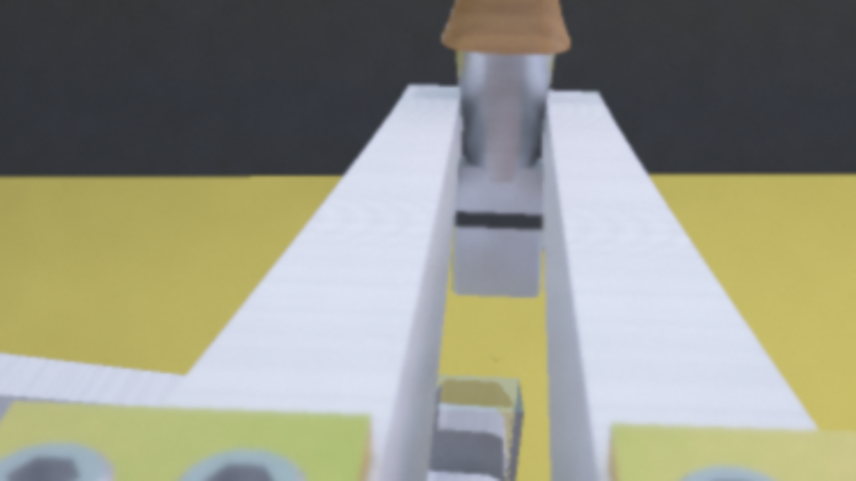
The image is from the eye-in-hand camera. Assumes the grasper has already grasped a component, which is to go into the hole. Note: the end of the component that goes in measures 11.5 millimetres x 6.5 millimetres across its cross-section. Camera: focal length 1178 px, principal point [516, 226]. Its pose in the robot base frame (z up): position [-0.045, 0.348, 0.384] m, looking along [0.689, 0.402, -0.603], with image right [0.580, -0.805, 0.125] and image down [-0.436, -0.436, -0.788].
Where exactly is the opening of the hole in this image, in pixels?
[471, 392]
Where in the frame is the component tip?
[496, 285]
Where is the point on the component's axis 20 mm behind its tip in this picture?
[502, 141]
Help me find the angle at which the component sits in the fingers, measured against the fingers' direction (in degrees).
90
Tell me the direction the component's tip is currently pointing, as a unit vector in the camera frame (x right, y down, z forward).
[-0.04, 0.91, 0.40]
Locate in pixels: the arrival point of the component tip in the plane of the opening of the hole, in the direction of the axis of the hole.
[483, 413]
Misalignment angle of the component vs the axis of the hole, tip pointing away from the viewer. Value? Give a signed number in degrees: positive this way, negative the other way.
0
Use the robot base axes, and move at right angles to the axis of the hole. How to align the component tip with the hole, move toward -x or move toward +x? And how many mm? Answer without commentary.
3.2 mm +x
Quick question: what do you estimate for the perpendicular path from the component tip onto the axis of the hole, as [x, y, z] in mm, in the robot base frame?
[3.2, 4.3, -1.3]
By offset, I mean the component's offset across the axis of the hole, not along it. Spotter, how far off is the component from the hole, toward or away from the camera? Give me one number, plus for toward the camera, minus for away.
+5.1 mm
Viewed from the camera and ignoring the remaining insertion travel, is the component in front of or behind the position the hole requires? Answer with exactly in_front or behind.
in_front
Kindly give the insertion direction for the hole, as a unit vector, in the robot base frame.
[-0.18, -0.16, -0.97]
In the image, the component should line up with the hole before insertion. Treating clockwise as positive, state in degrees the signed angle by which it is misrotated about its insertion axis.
+5°
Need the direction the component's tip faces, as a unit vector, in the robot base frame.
[-0.14, -0.20, -0.97]
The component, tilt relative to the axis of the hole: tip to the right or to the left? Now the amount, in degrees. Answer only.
3° right
